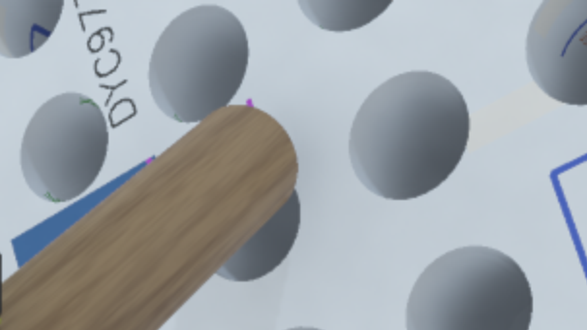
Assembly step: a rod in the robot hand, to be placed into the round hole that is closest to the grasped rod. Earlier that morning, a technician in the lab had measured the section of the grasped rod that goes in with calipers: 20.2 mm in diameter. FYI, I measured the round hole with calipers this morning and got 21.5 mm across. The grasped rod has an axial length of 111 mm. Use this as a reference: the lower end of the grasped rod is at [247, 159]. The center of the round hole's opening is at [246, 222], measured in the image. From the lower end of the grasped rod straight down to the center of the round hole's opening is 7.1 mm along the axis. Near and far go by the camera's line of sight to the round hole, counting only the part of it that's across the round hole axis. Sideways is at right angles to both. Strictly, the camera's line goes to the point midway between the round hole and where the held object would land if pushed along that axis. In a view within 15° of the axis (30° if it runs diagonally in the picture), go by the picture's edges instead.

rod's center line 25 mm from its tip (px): [186, 213]
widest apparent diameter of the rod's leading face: 98 px
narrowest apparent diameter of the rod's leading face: 85 px
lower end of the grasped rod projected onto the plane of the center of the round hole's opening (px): [266, 168]
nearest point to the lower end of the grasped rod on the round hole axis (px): [227, 214]
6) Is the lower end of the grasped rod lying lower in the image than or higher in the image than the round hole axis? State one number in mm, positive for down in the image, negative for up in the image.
-9.8
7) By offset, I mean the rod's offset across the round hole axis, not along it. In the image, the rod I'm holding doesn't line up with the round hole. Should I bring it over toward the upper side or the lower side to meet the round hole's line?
lower
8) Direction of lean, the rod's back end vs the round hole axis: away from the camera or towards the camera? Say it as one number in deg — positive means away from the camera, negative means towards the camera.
-18
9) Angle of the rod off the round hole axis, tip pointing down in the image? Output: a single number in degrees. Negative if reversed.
-29
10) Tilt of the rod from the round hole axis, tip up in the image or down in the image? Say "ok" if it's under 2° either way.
up
